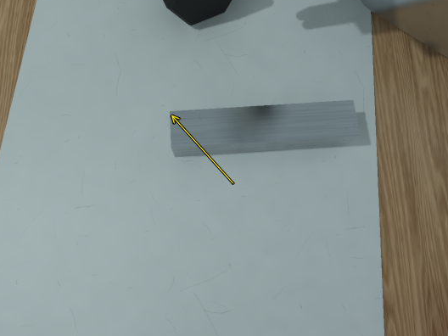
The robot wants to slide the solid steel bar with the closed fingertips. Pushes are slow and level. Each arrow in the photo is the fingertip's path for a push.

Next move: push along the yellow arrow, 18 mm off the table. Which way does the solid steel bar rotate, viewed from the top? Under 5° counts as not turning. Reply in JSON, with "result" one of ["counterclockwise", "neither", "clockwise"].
{"result": "clockwise"}
